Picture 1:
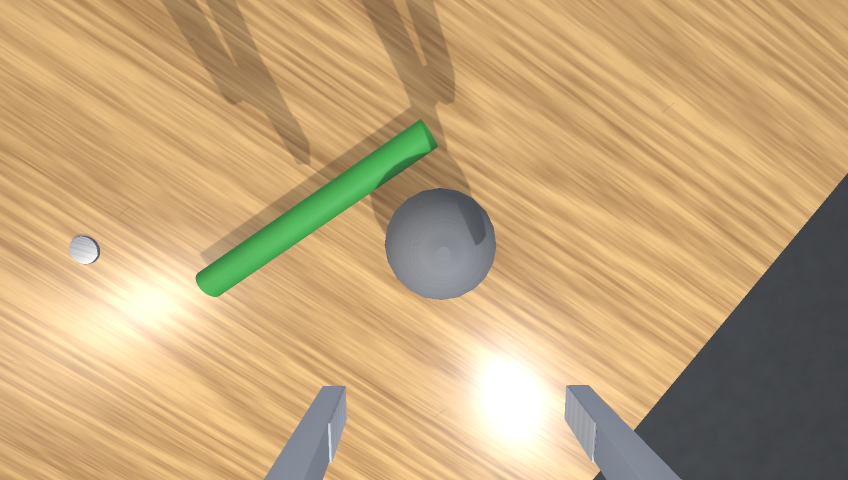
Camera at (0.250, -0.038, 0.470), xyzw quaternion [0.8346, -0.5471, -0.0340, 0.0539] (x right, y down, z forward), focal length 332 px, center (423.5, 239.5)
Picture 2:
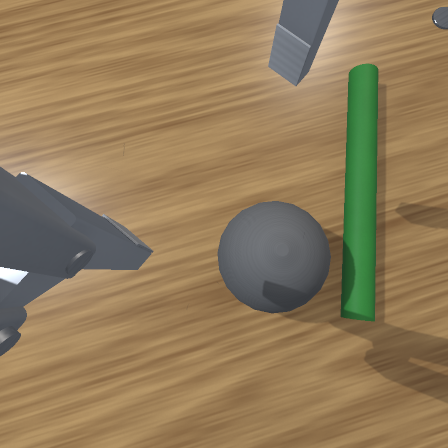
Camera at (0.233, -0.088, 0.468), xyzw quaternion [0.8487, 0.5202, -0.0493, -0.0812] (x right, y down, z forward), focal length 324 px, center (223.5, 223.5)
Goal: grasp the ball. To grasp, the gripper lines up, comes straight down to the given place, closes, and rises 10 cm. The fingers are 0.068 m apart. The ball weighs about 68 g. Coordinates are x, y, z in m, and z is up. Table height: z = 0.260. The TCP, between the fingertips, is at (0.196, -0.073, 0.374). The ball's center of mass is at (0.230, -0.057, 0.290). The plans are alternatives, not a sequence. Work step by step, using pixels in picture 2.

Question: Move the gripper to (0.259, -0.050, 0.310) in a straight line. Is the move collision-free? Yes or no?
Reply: Path of the gripper's tip: (214, 153) to (320, 299)
Height above the table: 0.114 m to 0.050 m
Nothing is in the way.
Answer: Yes

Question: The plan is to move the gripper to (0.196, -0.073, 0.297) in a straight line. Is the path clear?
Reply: Path of the gripper's tip: (214, 153) to (218, 211)
Height above the table: 0.114 m to 0.037 m
Nothing is in the way.
Answer: Yes.

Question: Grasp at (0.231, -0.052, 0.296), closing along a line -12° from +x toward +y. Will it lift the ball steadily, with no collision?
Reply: Open fingertips: (264, 193) and (302, 316)
Their height above the table: 0.036 m
Way in: clear.
The fingers overlap it by 0.024 m from their tips.
Width at the pads: 0.058 m
Once gripped, the pads press on it about 10° from head-on.
Weight: about 68 g
Center of mass: (272, 256), 0.005 m horizontally from the middle of where it's gripped
The pads can hold that.
Answer: Yes
